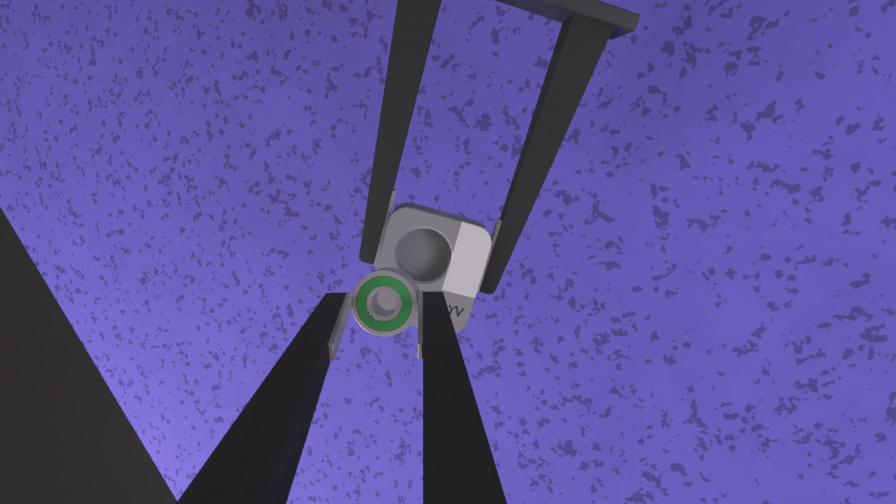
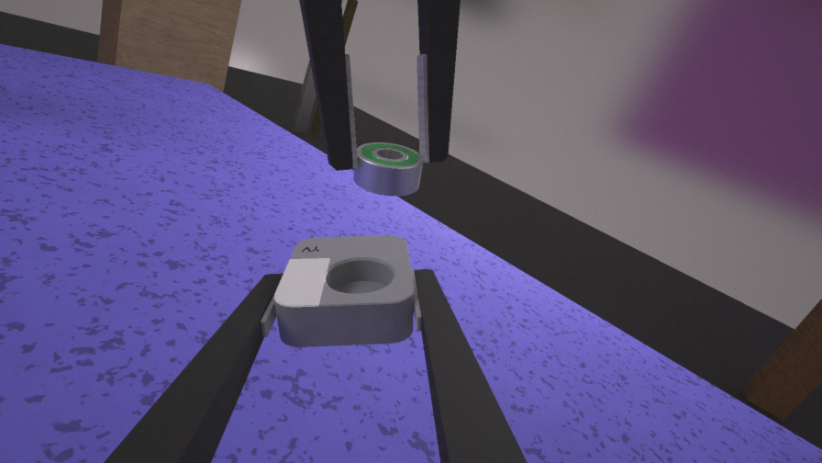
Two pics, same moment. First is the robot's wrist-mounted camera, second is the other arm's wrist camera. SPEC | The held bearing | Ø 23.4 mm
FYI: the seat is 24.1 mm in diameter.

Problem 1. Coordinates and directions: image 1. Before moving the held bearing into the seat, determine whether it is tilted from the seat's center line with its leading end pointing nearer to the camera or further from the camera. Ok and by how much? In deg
further, 8 degrees
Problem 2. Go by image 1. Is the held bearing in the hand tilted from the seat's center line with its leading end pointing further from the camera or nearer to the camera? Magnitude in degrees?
further, 8 degrees
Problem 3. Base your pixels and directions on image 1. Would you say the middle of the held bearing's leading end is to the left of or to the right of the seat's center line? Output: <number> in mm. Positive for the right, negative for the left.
-11.8
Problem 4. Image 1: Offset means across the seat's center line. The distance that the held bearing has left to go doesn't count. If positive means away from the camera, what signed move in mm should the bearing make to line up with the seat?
-10.0 mm
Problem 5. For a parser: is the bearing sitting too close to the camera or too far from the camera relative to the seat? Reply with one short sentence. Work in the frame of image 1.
It is too far from the camera.
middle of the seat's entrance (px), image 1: (423, 255)
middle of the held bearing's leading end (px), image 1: (388, 298)
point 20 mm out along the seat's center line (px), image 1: (423, 268)
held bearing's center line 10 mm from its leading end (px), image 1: (383, 303)
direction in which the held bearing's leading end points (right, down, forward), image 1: [0.05, -0.08, 1.00]
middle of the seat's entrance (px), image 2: (359, 274)
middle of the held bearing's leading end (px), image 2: (386, 181)
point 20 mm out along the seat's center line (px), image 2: (357, 222)
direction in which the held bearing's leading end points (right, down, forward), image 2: [-0.15, 0.85, 0.50]
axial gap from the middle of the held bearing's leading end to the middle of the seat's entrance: 30.6 mm
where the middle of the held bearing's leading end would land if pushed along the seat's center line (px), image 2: (388, 258)
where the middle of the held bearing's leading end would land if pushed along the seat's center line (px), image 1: (394, 274)
